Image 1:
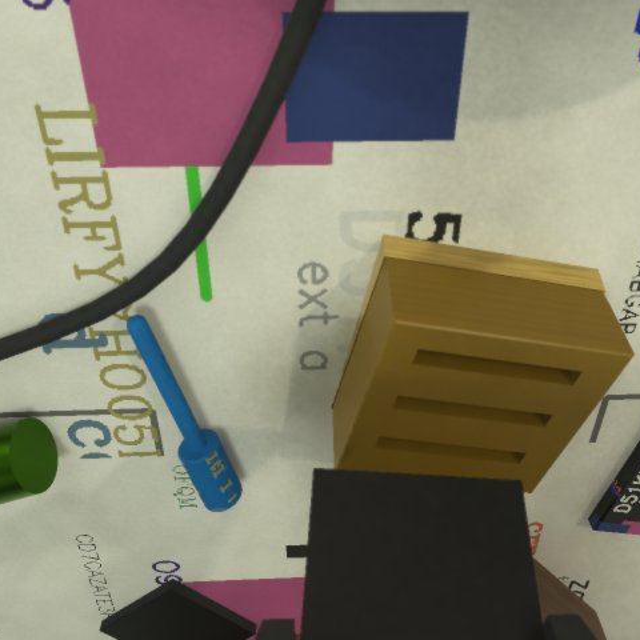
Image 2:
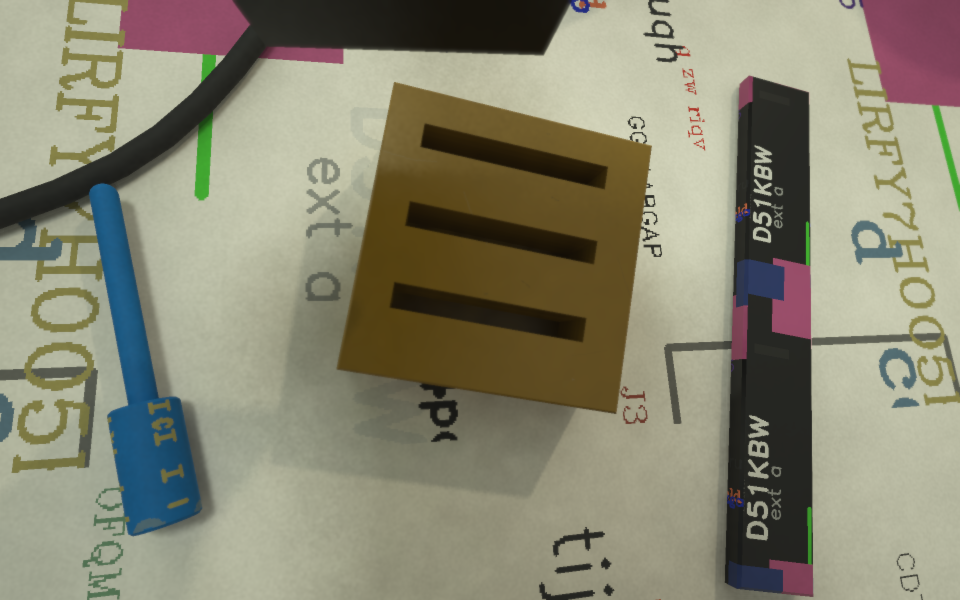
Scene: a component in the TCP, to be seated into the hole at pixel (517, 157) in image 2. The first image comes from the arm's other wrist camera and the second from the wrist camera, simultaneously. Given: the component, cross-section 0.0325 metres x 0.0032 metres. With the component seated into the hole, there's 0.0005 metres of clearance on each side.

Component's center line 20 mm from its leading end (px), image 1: [420, 619]
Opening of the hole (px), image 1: [497, 367]
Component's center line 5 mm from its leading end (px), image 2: [406, 16]
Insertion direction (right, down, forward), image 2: [-0.17, 0.09, 0.98]
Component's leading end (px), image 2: [408, 37]
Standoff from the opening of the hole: 25.7 mm
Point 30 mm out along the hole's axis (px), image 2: [579, 60]
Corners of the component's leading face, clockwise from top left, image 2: [265, 18], [543, 28], [543, 56], [266, 47]
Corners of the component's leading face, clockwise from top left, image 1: [313, 467], [521, 479], [517, 488], [313, 475]
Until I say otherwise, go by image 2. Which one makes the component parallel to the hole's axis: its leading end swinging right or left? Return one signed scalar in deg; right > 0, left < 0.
-1
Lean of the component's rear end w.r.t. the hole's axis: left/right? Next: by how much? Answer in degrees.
Left, 1°
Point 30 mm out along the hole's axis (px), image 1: [539, 515]
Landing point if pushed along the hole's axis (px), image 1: [399, 354]
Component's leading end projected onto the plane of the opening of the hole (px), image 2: [404, 130]
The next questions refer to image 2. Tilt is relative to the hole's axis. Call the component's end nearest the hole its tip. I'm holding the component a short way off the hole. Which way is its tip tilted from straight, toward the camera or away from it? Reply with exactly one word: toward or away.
away
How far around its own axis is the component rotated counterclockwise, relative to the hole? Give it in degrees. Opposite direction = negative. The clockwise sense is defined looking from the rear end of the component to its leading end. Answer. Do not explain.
11
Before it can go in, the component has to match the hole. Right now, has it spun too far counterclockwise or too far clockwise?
counterclockwise
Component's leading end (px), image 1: [416, 477]
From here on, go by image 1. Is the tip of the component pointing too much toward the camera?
Yes
